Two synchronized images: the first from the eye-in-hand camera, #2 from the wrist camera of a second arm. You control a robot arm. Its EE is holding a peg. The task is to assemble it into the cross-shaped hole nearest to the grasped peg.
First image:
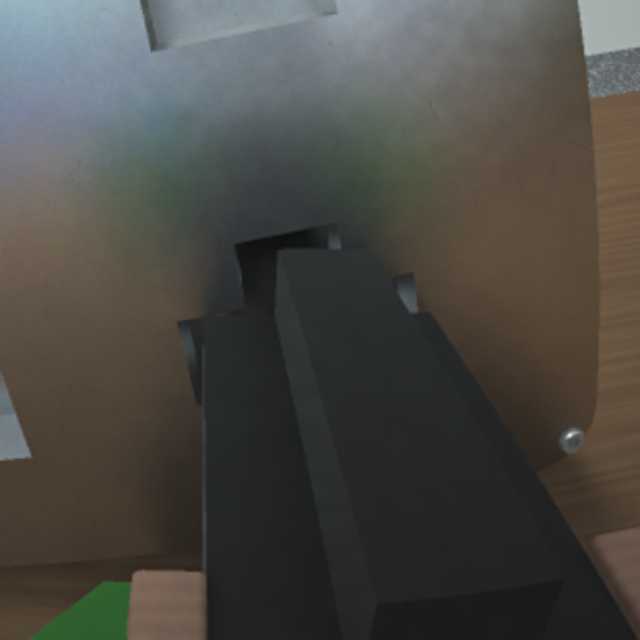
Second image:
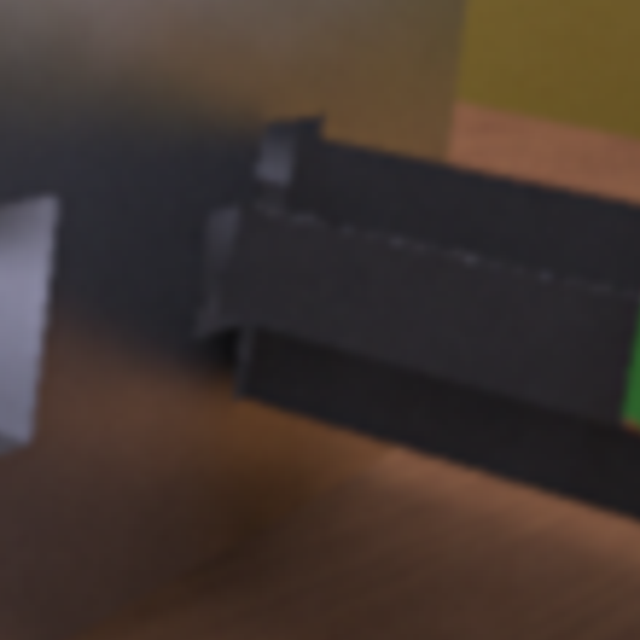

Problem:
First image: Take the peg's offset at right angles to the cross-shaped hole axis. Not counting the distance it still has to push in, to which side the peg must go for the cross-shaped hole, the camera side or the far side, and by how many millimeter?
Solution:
To the camera side, 1.9 mm.

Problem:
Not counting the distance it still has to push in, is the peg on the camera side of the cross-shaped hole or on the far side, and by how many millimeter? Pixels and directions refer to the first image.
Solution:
On the far side, 1.9 mm.

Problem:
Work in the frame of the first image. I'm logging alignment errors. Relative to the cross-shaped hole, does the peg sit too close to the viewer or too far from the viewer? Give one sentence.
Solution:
It sits too far from the viewer.

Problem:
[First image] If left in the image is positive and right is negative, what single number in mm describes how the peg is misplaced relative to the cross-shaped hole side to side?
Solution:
-1.4 mm

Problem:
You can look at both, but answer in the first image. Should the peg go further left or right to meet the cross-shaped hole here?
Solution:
left

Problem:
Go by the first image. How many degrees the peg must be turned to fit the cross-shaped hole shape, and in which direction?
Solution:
12.4° counterclockwise
